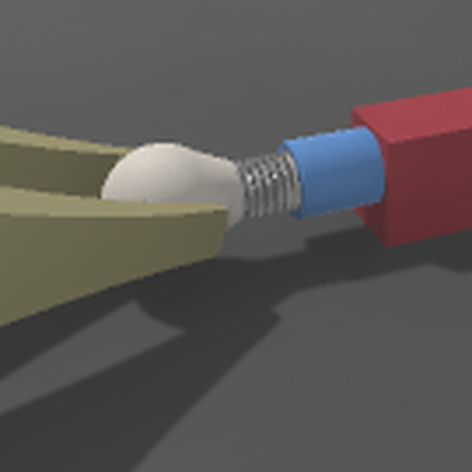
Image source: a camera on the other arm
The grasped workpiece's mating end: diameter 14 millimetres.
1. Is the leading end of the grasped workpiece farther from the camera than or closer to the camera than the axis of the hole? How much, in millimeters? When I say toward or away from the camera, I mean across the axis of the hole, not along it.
Unclear from this view: somewhere between 5.0 mm closer and 6.0 mm farther. A closer look or another angle would help.

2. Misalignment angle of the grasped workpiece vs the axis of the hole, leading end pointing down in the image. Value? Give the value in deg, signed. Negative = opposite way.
1
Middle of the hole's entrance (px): (289, 180)
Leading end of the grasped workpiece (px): (290, 180)
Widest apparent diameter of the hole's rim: 63 px
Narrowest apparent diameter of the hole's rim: 19 px
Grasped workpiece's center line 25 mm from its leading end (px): (185, 200)
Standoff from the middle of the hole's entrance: 0.3 mm
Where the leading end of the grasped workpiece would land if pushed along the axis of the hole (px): (291, 180)
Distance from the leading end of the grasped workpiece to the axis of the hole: 1.6 mm
